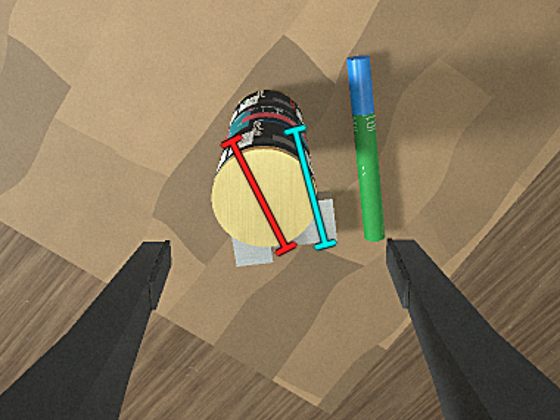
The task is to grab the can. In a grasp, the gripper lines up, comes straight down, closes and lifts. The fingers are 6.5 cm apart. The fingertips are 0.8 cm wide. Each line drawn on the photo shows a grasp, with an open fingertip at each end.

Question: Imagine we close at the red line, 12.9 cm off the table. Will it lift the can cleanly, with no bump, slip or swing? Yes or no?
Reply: Yes
